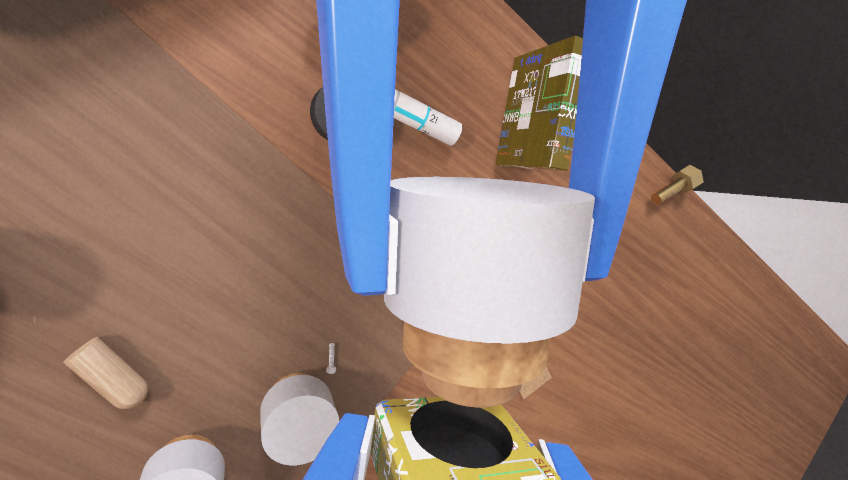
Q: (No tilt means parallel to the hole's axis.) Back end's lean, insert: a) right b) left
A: b
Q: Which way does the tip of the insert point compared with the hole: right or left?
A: Right
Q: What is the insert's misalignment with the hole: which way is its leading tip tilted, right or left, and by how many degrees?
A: Right, 5 degrees
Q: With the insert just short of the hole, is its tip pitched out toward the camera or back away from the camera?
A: Back away from the camera
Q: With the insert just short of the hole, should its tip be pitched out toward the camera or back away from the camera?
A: Out toward the camera
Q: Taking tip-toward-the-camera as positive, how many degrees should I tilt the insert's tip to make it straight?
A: 3 degrees
